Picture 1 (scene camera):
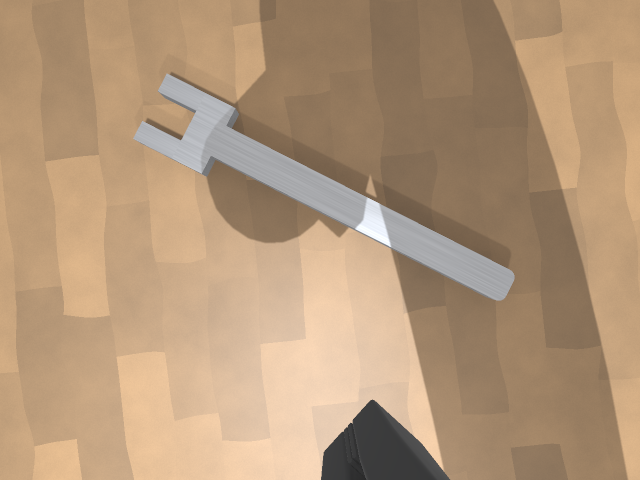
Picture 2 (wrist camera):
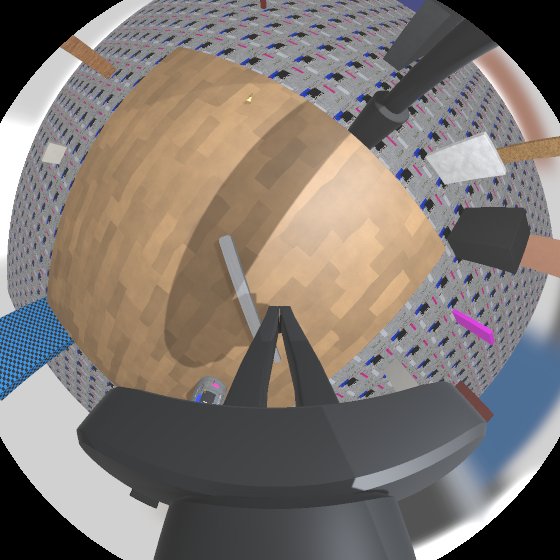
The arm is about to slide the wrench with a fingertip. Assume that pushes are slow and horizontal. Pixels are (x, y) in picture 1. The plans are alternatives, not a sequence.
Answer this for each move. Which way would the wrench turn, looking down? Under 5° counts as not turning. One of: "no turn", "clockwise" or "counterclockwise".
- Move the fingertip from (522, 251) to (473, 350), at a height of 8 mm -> clockwise
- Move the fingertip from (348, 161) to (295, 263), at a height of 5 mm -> clockwise
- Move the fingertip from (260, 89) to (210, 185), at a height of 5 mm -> counterclockwise
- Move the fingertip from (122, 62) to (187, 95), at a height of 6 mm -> no turn
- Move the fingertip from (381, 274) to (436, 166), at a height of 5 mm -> counterclockwise
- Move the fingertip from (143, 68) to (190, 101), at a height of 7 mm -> no turn
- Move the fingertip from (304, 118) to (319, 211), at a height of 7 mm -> no turn
